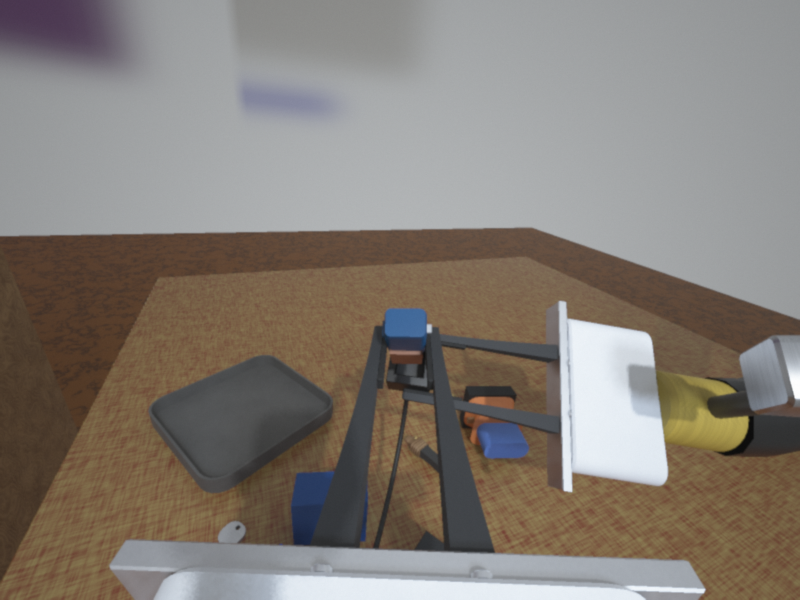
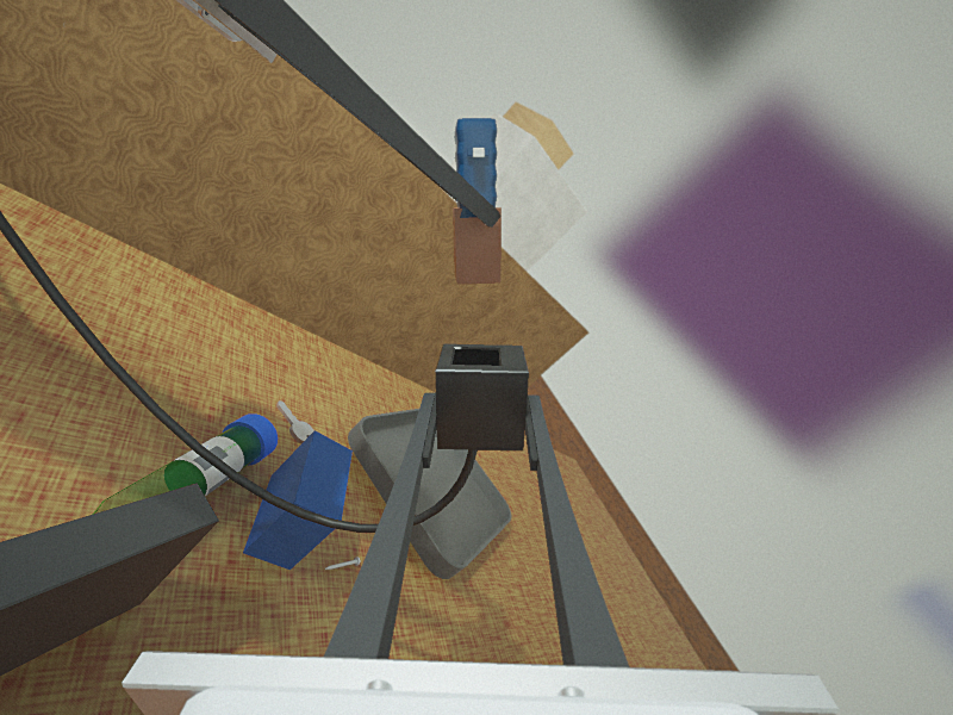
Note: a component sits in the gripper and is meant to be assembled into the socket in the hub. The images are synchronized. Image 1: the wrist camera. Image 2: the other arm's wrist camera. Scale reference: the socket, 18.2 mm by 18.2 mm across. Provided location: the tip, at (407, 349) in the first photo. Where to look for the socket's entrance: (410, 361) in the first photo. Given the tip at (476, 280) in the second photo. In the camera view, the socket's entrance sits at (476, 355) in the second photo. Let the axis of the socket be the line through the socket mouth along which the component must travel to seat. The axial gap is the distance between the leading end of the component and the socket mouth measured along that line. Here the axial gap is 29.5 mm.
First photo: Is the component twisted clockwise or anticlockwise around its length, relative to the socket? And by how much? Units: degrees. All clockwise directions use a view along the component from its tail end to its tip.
6.8° anticlockwise
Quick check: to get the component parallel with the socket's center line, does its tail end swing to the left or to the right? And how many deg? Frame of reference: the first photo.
1.4° right
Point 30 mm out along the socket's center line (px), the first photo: (411, 349)
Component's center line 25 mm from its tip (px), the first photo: (406, 338)
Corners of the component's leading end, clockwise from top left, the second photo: (455, 277), (494, 276), (499, 283), (457, 284)
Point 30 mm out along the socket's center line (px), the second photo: (477, 280)
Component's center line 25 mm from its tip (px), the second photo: (475, 209)
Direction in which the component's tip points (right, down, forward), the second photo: [0.01, 0.93, 0.36]
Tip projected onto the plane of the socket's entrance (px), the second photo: (475, 353)
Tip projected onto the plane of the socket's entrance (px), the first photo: (406, 361)
